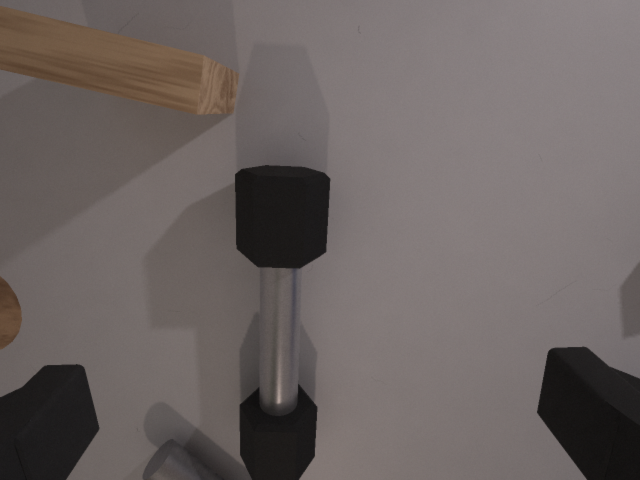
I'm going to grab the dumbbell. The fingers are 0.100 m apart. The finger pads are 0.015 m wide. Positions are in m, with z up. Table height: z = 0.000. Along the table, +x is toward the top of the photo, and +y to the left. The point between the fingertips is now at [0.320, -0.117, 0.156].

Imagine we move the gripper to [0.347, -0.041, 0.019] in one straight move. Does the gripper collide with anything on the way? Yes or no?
Yes

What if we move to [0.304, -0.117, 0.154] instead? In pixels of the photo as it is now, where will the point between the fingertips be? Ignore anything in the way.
[318, 441]

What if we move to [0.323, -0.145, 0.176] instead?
[483, 448]

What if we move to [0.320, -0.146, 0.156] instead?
[450, 387]

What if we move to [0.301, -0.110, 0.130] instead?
[295, 381]

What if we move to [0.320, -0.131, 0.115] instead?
[361, 302]

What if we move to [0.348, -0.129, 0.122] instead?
[361, 226]

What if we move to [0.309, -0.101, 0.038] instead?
[284, 254]
